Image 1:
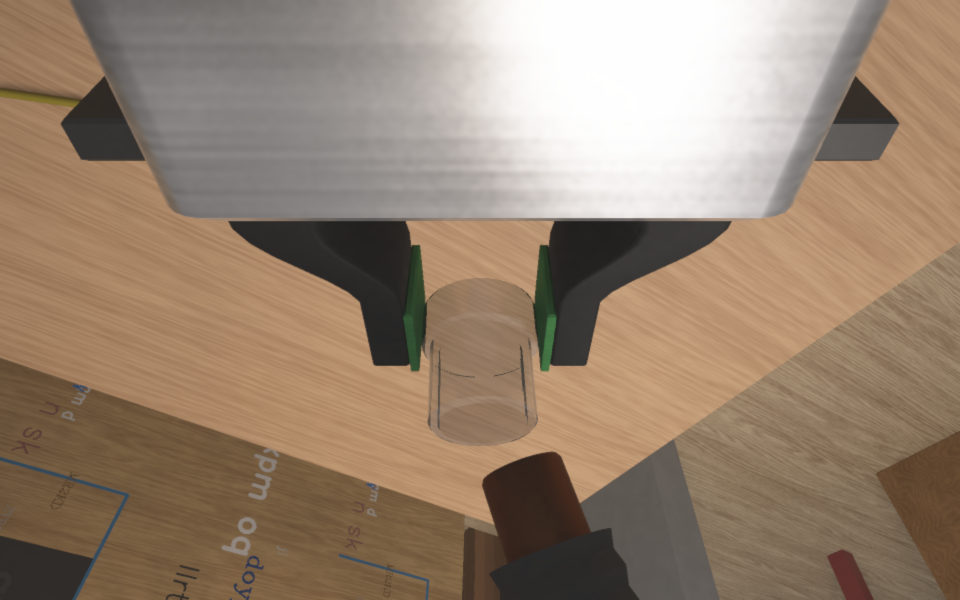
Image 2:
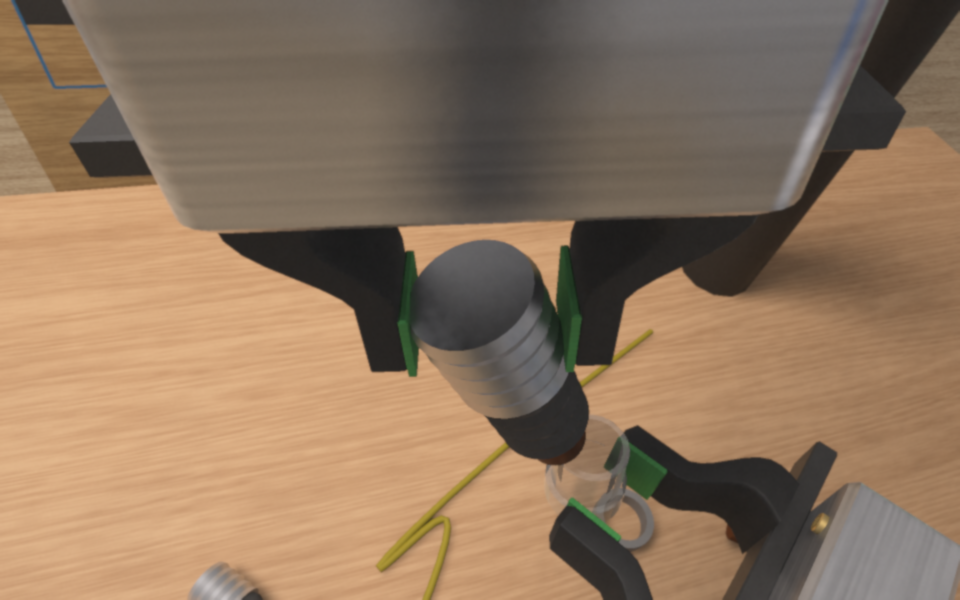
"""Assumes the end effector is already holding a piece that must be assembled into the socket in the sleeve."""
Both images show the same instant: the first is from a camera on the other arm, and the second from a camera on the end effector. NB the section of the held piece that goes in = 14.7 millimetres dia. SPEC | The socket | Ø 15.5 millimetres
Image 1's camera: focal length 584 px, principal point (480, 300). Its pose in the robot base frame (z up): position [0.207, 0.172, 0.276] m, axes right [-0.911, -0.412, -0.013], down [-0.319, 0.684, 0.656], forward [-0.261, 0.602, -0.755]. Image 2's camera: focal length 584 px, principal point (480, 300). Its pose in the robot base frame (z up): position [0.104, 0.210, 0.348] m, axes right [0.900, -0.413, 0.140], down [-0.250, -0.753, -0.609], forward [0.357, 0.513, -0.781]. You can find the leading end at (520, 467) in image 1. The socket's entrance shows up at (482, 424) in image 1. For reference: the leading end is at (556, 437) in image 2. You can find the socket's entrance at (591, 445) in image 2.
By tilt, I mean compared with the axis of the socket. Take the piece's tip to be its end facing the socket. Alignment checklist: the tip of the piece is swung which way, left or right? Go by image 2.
right

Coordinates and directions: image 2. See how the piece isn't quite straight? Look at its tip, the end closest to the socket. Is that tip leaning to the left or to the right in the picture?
Right

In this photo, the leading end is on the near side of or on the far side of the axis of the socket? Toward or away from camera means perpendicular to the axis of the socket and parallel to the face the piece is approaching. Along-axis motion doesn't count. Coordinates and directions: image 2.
Near side

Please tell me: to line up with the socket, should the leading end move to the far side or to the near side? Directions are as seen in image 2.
Far side

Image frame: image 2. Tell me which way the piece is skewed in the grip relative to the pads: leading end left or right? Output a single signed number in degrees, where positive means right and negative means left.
17

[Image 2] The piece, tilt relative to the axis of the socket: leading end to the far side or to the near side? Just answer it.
Far side
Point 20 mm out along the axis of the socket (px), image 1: (486, 547)
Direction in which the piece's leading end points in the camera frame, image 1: [-0.31, -0.83, 0.46]
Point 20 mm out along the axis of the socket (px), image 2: (601, 400)
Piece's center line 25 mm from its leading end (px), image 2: (530, 393)
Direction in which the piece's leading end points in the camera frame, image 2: [0.33, 0.55, 0.77]
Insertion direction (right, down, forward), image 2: [0.03, 0.69, 0.72]
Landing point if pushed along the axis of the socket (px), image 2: (555, 448)
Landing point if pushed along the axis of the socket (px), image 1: (518, 439)

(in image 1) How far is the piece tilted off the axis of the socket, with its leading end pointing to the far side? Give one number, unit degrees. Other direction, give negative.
-9

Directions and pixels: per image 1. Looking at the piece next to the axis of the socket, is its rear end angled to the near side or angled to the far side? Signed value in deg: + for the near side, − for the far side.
-9
